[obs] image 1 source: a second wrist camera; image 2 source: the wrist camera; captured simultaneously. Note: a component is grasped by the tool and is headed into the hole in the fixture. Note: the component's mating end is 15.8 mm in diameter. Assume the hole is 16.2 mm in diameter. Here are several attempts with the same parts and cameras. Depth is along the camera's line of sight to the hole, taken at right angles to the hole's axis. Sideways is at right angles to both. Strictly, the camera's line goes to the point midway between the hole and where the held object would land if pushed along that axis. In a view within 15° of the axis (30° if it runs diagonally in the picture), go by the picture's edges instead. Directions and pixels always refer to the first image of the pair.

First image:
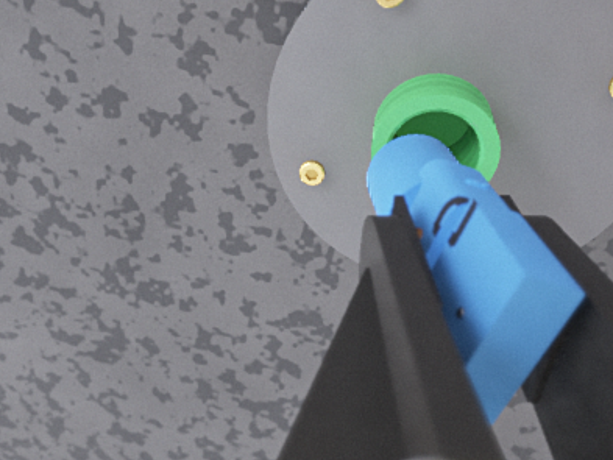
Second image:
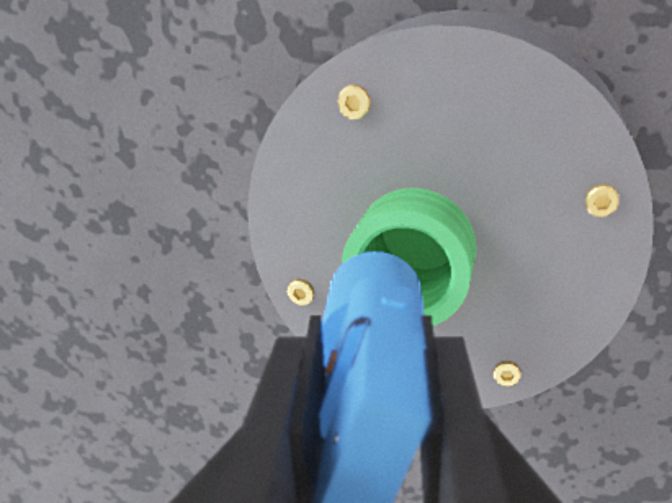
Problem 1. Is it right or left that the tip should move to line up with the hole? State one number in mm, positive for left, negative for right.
-4.9
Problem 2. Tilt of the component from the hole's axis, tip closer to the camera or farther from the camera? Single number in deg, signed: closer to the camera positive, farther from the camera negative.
-2
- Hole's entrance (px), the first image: x=434, y=154
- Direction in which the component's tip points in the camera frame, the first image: [0.00, -0.47, 0.88]

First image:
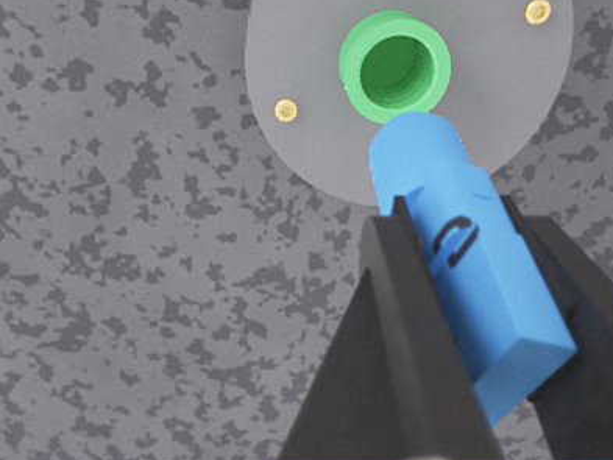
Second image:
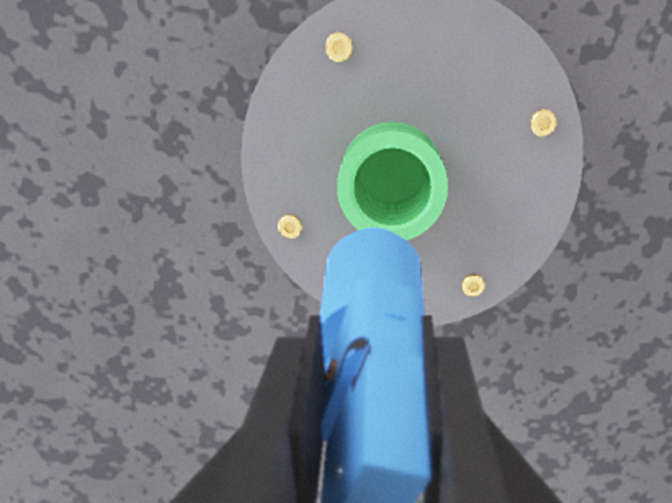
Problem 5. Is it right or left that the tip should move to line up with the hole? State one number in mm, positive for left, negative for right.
-3.2
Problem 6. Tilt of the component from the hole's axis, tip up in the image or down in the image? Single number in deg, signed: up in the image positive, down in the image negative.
13
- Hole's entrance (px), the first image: x=397, y=74
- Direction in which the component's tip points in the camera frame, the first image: [-0.01, -0.66, 0.75]

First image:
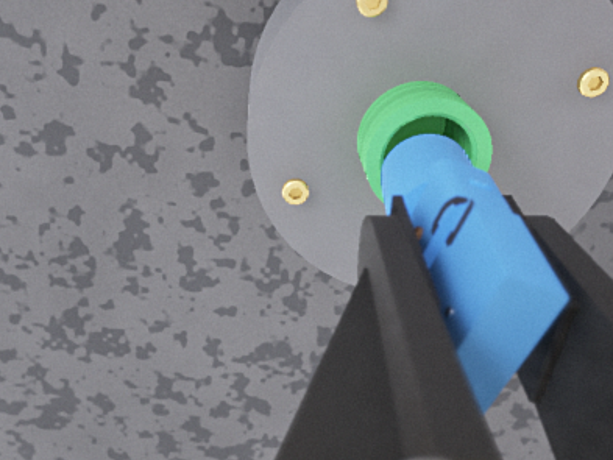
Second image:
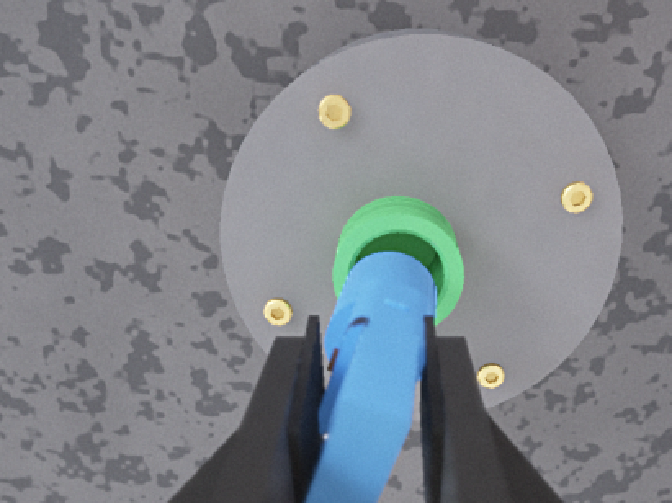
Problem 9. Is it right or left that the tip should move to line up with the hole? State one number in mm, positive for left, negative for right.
-1.7
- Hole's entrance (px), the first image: x=428, y=159
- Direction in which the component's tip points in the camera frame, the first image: [0.09, -0.48, 0.87]

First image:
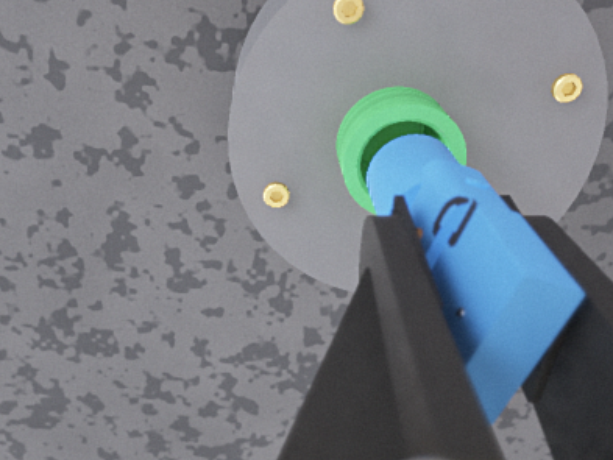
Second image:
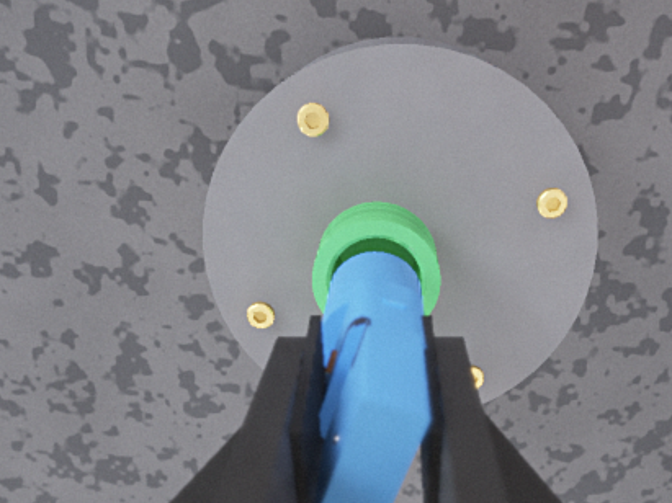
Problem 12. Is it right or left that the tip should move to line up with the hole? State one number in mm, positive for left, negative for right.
0.0
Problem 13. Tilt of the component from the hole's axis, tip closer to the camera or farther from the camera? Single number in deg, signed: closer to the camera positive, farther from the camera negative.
0
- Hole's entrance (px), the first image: x=404, y=164
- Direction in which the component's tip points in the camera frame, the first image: [0.00, -0.47, 0.88]

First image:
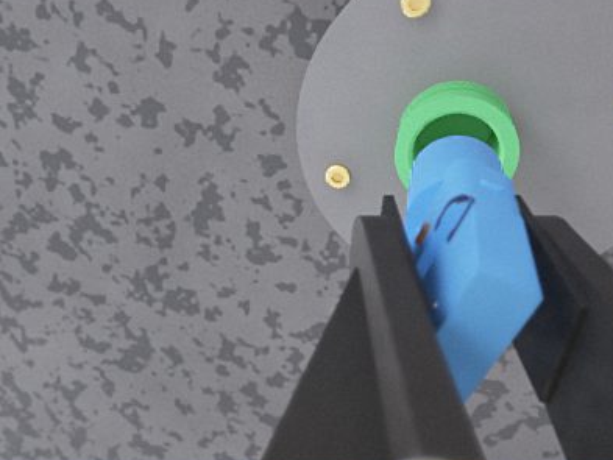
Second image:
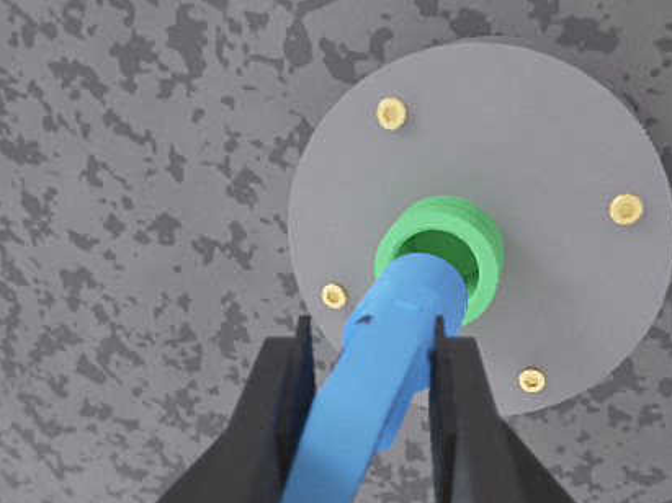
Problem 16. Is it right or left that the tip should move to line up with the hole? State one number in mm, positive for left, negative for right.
-0.1
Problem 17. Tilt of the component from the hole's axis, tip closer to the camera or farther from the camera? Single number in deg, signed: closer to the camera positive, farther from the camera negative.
0
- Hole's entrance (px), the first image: x=455, y=155
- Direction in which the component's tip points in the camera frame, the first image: [0.25, -0.46, 0.85]

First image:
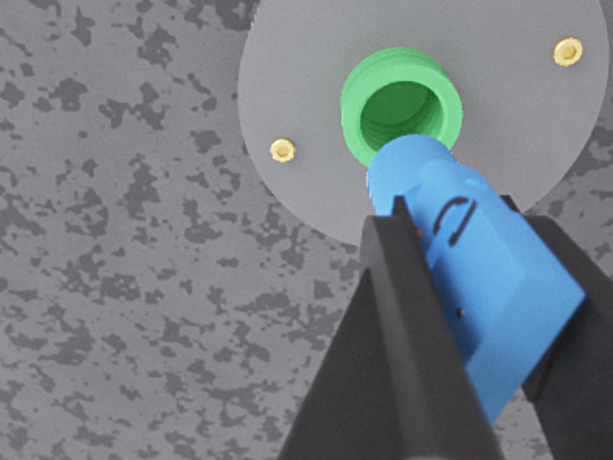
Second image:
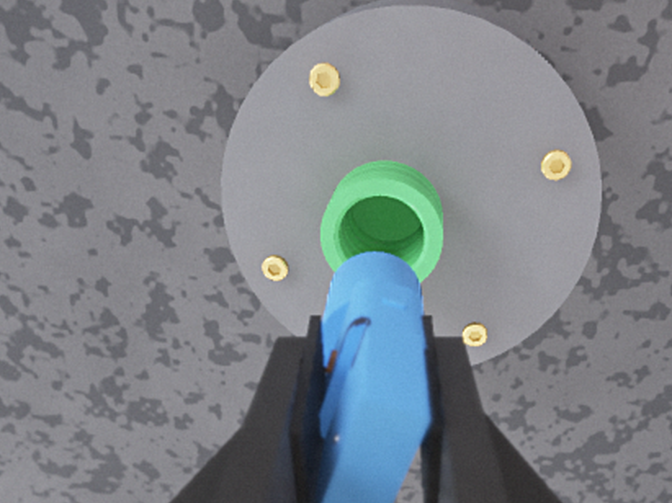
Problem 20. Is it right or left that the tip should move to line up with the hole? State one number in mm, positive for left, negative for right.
-1.6
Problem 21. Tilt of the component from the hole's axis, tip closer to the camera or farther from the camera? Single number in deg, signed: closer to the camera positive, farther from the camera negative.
-2
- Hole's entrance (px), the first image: x=401, y=122
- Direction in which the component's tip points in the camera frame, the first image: [0.00, -0.47, 0.88]
